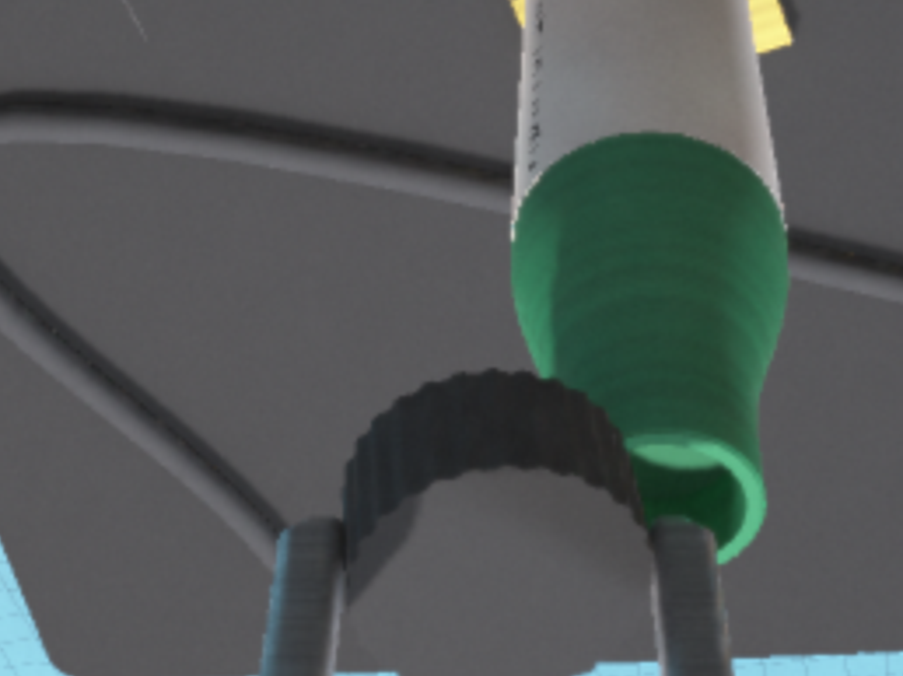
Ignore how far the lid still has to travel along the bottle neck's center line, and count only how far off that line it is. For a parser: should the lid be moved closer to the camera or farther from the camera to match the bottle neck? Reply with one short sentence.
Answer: It should be moved farther from the camera.
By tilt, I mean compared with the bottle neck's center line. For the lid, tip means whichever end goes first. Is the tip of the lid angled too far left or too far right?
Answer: Too far left
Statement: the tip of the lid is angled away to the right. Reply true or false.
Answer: false
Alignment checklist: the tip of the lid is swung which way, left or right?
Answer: left
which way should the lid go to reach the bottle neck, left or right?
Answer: right
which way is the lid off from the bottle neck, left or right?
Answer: left
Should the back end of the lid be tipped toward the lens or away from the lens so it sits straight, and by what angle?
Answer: Away from the lens, 4°
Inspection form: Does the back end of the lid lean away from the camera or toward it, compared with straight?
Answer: The back end leans 4° toward the camera.
